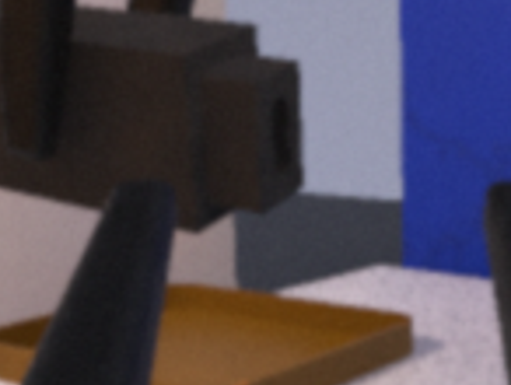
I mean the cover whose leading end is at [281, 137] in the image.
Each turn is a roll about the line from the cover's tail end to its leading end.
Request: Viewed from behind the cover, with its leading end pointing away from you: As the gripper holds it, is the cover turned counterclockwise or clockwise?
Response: Clockwise
